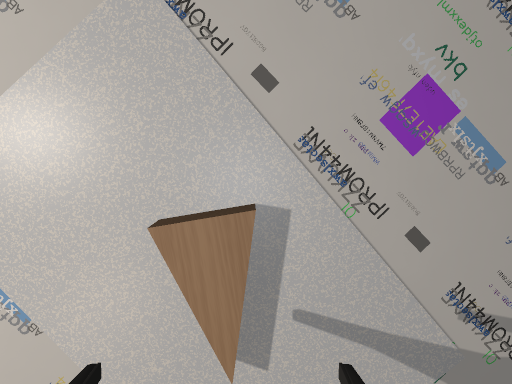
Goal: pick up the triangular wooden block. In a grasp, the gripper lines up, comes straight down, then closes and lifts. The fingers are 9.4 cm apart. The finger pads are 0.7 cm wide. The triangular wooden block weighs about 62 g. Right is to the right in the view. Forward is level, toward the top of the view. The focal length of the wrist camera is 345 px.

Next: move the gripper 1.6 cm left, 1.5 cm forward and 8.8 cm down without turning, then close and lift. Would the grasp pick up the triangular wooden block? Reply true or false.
true

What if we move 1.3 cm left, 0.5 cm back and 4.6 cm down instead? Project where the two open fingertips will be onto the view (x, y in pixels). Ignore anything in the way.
(114, 324) and (291, 325)

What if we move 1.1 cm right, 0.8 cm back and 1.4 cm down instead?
(142, 365) and (354, 365)
